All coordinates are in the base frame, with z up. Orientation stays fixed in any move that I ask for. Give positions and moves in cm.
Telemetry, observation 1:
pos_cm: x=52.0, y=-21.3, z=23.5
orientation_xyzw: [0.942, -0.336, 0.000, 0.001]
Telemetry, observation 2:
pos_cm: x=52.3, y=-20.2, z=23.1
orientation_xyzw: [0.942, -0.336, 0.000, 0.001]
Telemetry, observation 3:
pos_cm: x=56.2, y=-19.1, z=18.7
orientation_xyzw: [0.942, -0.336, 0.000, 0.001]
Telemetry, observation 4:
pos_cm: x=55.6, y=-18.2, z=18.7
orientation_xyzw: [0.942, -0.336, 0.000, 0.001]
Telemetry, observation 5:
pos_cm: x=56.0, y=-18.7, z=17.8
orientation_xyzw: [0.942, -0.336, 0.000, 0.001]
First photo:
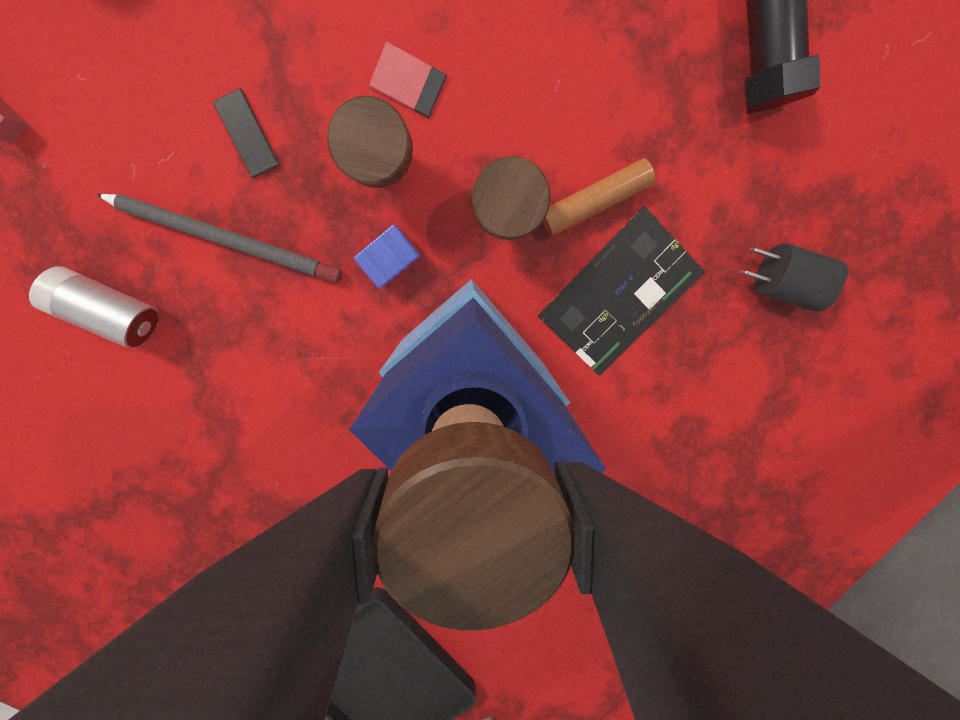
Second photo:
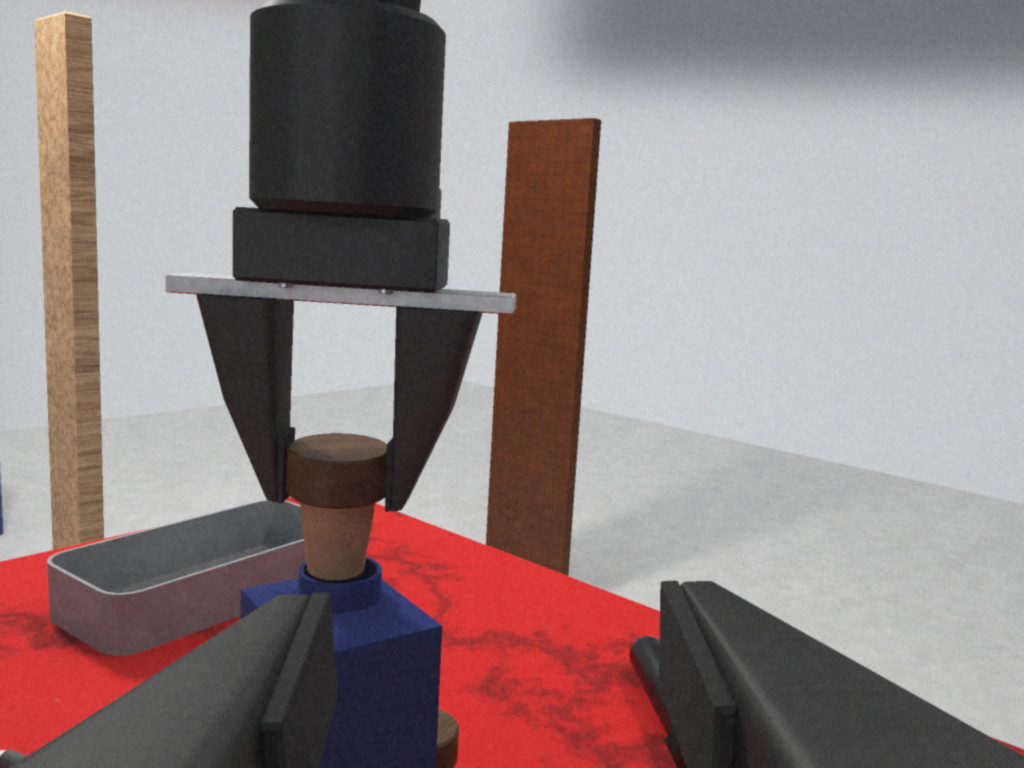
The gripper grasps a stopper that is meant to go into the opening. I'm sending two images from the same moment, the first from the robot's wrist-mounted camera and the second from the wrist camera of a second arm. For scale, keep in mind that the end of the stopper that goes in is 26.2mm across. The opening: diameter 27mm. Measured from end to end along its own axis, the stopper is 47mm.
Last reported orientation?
[0.942, -0.336, 0.000, 0.001]

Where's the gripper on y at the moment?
-18.7

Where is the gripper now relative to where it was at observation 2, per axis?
x=3.7, y=1.5, z=-5.3

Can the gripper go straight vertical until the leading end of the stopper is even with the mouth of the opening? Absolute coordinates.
x=56.0, y=-18.7, z=17.7
